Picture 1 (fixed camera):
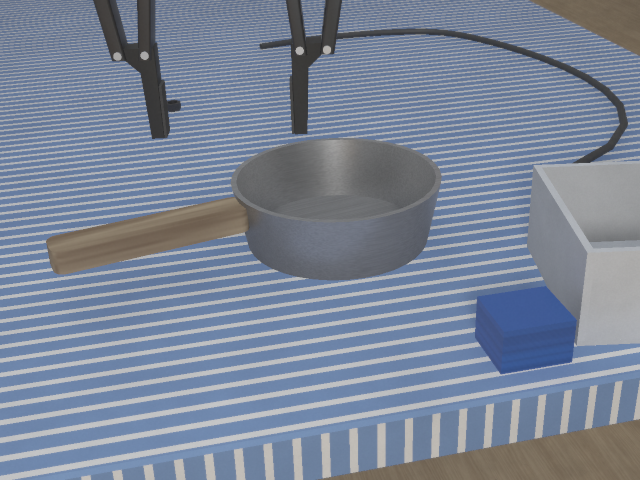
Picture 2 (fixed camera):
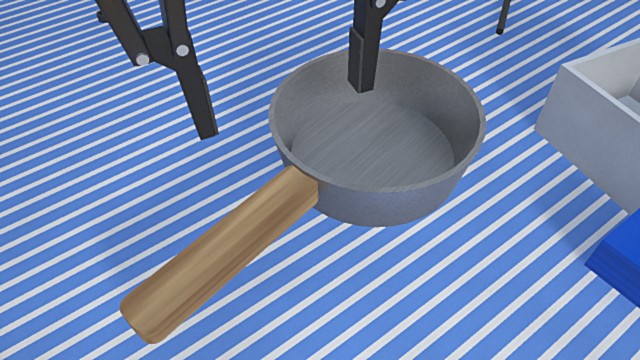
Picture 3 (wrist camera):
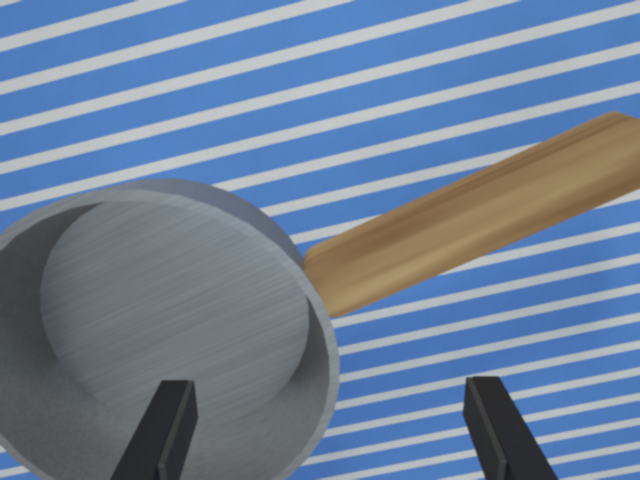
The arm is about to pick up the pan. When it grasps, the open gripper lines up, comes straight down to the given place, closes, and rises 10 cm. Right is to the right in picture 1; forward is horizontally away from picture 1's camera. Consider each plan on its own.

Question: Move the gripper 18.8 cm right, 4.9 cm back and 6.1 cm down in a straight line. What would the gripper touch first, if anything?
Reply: The pan

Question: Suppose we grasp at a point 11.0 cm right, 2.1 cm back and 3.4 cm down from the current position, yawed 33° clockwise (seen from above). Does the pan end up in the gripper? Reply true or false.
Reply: false

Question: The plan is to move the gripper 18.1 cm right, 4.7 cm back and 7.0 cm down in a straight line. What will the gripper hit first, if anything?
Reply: The pan

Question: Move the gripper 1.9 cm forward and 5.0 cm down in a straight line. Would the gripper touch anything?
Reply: No.

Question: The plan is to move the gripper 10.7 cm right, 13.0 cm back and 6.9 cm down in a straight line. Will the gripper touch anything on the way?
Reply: Yes
